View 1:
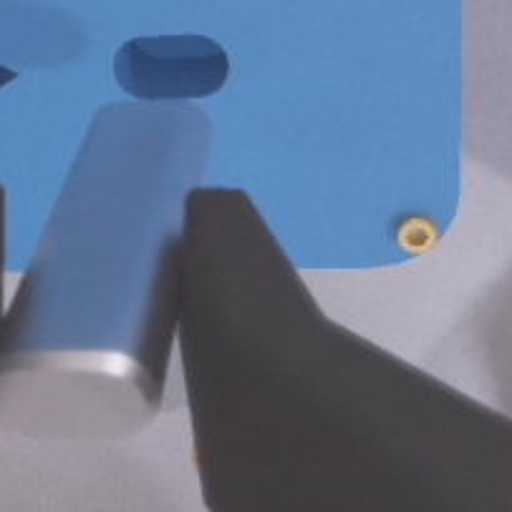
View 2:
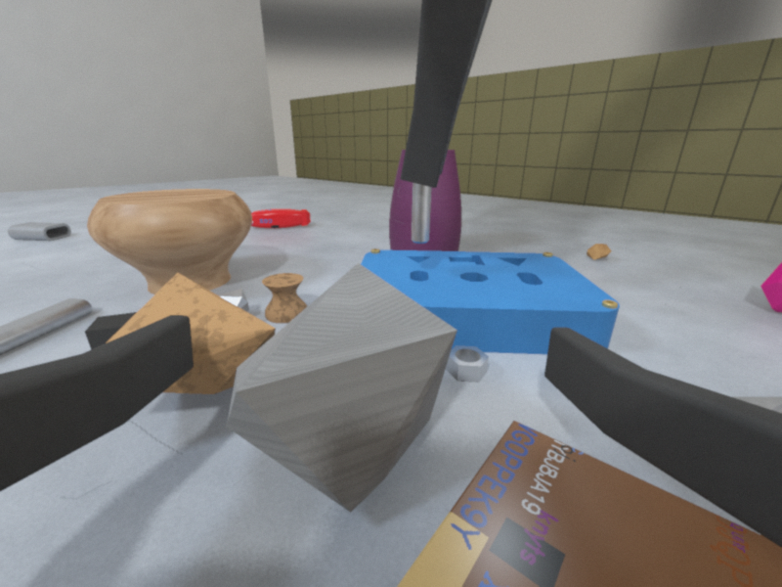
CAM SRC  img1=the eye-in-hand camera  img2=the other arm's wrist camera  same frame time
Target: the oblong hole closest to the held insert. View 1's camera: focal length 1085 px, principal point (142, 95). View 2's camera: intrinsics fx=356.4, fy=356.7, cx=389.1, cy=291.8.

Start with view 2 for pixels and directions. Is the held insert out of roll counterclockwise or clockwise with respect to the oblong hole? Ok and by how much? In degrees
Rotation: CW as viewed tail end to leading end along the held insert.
0°
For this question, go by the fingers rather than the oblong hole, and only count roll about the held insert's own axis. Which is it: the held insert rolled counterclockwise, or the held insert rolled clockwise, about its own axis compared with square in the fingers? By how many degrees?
9° counterclockwise
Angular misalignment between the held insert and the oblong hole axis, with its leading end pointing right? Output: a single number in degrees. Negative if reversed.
0
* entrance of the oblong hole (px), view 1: (170, 67)
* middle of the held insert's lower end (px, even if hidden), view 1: (152, 128)
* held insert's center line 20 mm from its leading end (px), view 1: (122, 220)
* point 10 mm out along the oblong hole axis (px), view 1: (160, 100)
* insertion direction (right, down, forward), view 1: [0.15, -0.40, 0.90]
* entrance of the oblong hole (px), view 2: (419, 275)
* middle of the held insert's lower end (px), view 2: (419, 240)
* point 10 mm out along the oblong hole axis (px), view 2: (420, 255)
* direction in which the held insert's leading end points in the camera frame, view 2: [0.00, 0.92, 0.38]
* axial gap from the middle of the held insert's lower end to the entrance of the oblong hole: 17.1 mm
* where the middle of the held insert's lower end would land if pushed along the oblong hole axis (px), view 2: (418, 275)
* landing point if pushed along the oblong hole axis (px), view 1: (170, 70)
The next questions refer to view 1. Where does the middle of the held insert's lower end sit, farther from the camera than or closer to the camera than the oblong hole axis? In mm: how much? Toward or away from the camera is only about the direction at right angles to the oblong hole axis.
0.3 mm farther
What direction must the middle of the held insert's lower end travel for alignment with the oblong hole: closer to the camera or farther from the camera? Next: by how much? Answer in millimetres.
0.3 mm closer
